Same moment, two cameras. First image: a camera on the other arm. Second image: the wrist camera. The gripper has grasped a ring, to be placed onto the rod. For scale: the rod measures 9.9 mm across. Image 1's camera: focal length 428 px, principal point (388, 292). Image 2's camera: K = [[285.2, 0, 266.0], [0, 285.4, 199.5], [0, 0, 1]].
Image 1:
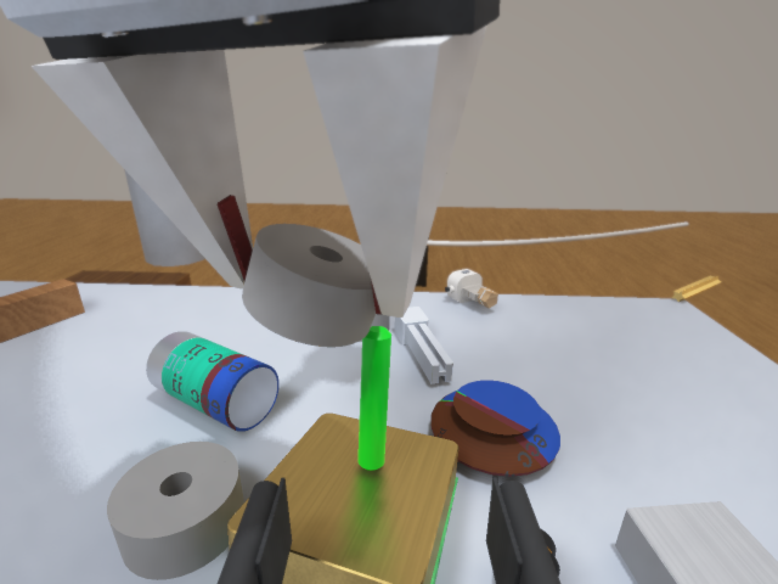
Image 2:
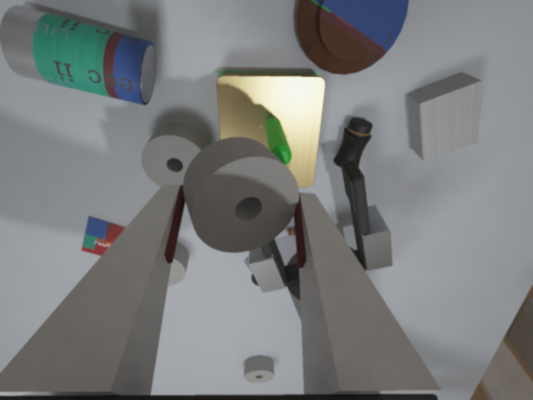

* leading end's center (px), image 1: (308, 307)
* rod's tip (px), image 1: (377, 329)
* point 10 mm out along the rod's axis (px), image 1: (378, 300)
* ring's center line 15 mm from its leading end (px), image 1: (321, 267)
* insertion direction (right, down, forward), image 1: [-0.05, 0.96, 0.27]
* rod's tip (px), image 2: (281, 157)
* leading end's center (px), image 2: (233, 184)
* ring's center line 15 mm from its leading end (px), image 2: (244, 202)
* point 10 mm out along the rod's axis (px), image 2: (283, 166)
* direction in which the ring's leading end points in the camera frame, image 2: [-0.38, -0.51, 0.77]
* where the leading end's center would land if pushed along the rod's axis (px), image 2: (234, 176)
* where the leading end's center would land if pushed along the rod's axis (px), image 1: (308, 328)
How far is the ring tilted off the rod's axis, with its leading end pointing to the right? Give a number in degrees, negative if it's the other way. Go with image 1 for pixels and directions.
-17
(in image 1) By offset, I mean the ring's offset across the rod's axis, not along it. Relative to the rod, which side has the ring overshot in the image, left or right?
Left
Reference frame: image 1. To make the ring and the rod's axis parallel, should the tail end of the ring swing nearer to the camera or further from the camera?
further
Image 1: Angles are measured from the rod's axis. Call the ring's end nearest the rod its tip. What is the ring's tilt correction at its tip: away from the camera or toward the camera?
The tip needs 11° toward the camera.
